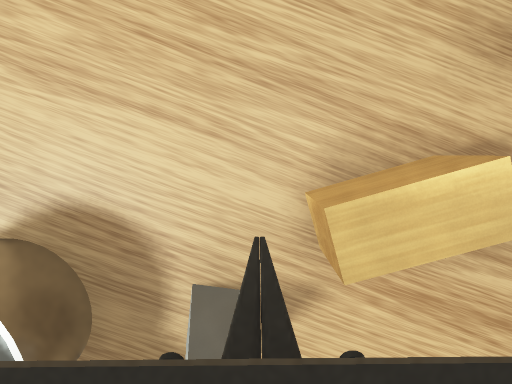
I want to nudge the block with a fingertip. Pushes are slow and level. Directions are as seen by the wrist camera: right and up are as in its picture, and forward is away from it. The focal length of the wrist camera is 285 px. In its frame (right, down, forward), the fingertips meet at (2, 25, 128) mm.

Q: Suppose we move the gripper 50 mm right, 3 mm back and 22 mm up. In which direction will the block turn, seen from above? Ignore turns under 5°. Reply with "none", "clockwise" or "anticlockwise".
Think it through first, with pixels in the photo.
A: The push goes from (259, 247) to (375, 200).
In the photo, it goes mostly right.
The center of mass is at (396, 210). Projected to the push's height, it's at (416, 219).
The push's line passes above the center of mass.
Pushing right, above the center of mass, turns it clockwise.
Answer: clockwise

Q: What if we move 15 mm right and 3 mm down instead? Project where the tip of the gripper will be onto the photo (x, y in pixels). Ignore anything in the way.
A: (293, 255)
